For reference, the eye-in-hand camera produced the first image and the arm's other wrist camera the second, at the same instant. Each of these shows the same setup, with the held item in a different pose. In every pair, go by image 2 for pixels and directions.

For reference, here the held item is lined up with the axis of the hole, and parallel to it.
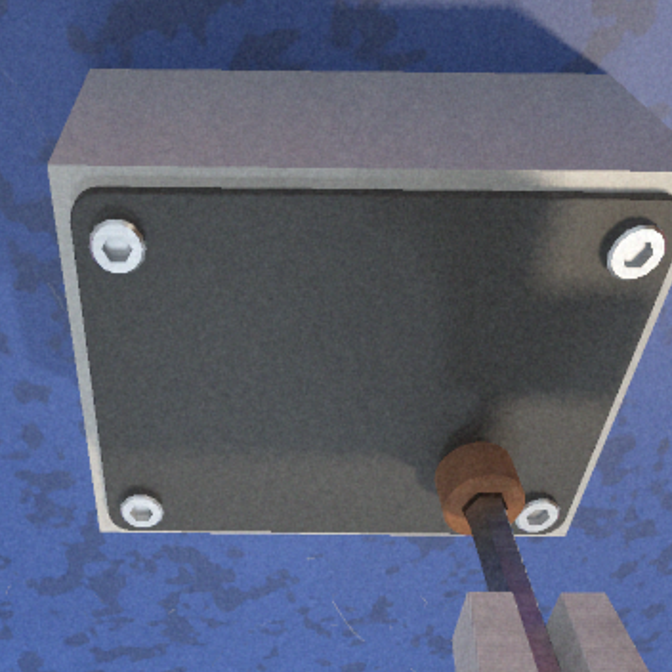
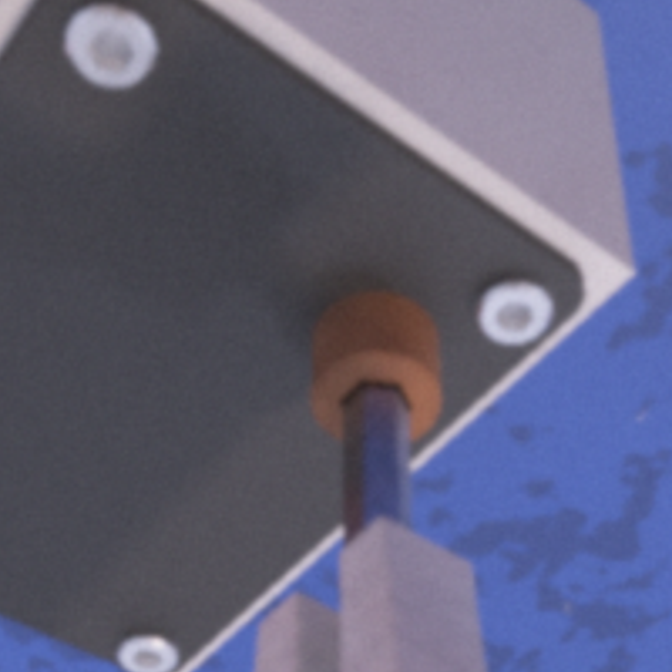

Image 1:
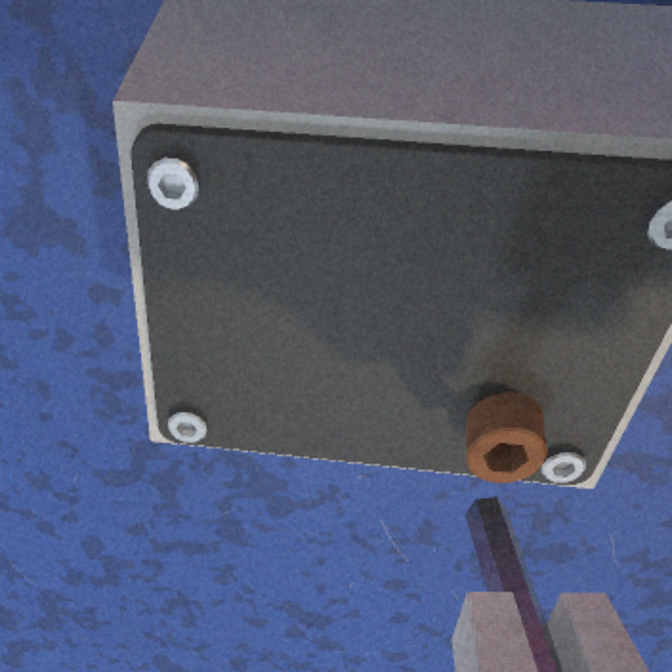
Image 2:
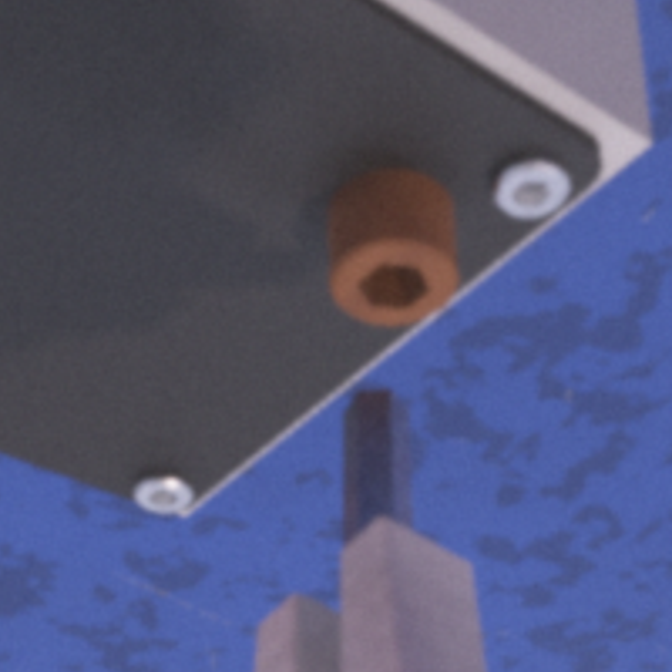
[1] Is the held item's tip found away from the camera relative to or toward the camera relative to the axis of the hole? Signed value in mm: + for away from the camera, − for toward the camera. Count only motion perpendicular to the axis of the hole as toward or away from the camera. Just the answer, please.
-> +2.6
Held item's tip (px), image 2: (376,408)
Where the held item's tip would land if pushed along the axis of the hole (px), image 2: (372,307)

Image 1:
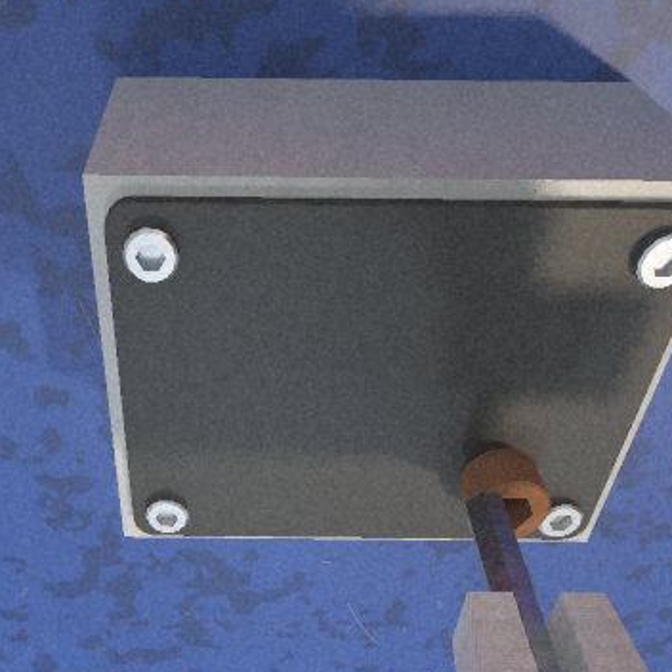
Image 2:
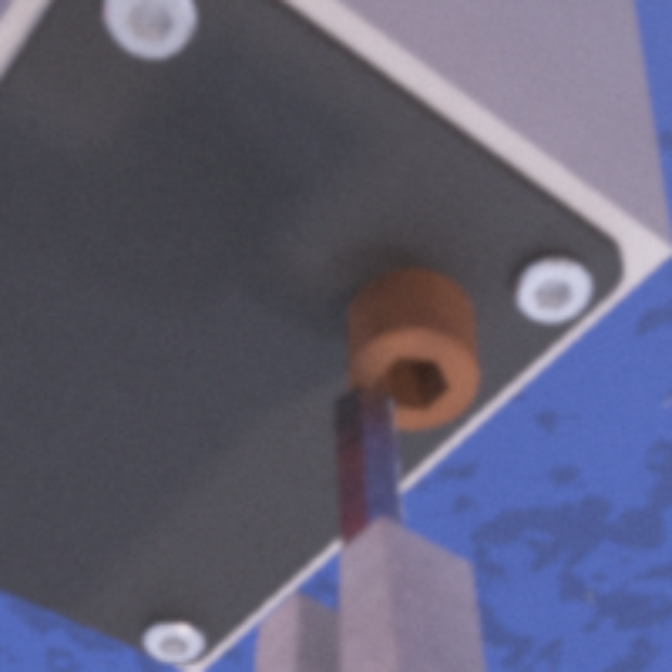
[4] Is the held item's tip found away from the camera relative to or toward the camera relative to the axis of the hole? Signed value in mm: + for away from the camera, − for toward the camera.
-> +2.1
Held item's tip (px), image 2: (364,406)
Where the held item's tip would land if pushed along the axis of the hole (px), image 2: (364,403)

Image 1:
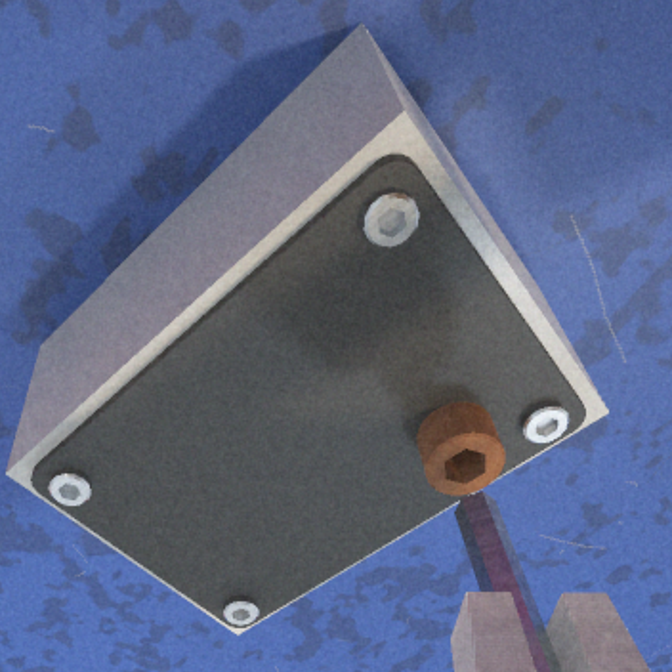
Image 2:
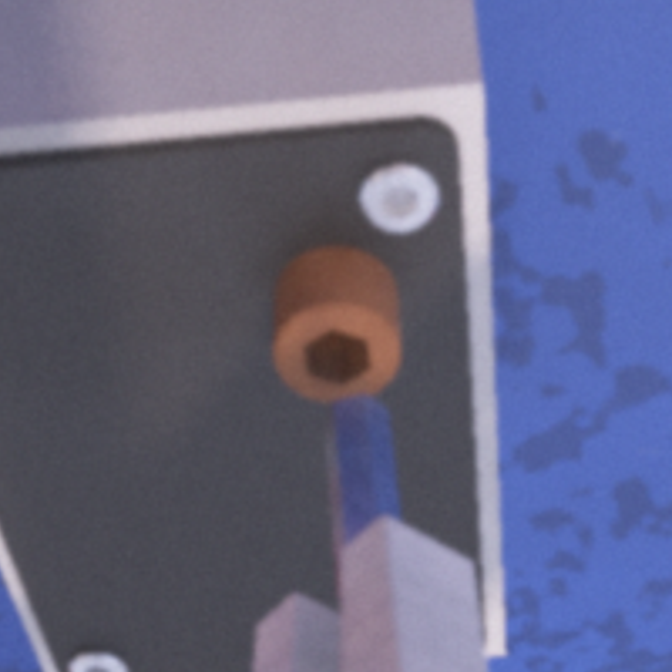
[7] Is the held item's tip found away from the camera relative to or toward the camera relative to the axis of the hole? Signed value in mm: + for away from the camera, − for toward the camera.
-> +0.9
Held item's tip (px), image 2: (356,415)
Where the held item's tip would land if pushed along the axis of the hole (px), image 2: (354,364)
